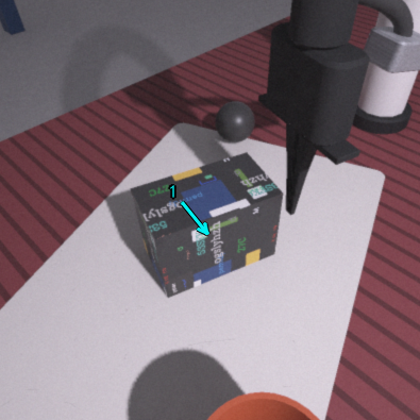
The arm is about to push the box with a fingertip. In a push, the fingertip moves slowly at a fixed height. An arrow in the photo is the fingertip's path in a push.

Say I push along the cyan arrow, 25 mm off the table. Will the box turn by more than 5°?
No
